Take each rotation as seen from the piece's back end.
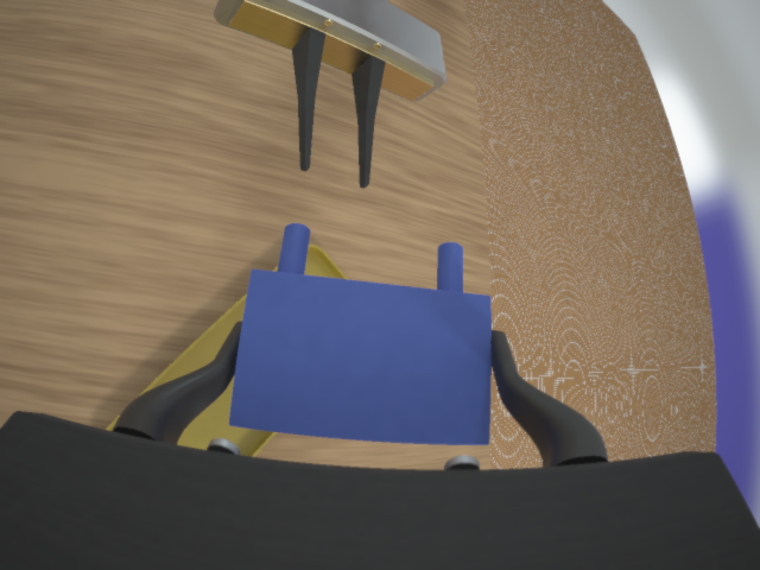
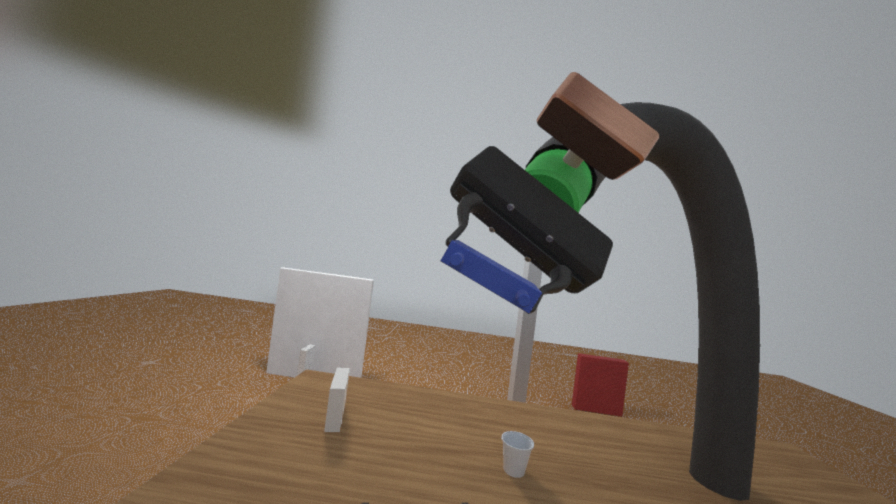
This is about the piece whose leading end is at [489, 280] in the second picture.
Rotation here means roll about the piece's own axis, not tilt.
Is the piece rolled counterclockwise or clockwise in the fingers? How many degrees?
clockwise, 9.7°
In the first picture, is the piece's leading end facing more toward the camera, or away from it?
away
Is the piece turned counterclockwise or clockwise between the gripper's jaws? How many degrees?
clockwise, 9.7°
